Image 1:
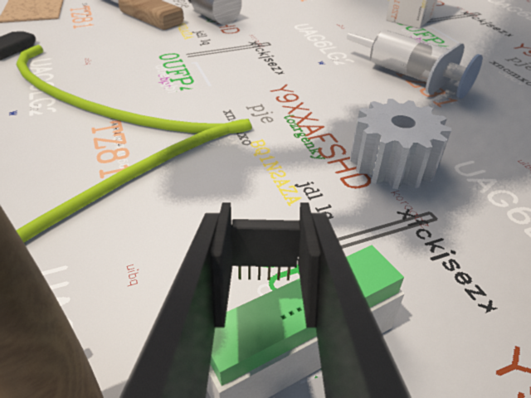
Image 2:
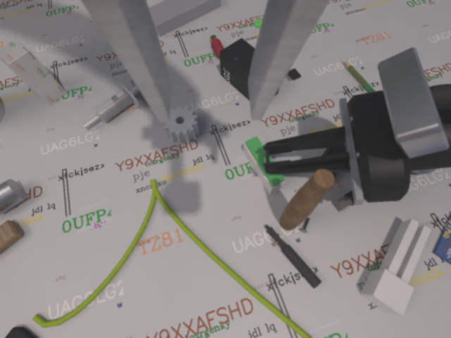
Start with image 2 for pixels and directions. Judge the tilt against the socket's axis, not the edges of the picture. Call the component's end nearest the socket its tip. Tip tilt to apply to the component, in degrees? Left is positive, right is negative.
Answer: +4.9°
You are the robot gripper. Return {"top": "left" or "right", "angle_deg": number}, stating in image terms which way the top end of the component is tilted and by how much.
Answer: {"top": "left", "angle_deg": 4.9}
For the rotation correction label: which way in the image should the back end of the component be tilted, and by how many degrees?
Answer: Right, 4.9°
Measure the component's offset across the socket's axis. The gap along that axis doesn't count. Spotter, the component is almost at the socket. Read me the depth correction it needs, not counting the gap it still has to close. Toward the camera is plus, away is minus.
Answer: -11.0 mm
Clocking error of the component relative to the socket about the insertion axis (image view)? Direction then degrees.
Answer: CW 29.7 deg
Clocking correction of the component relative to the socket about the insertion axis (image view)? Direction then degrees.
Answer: CCW 29.7 deg
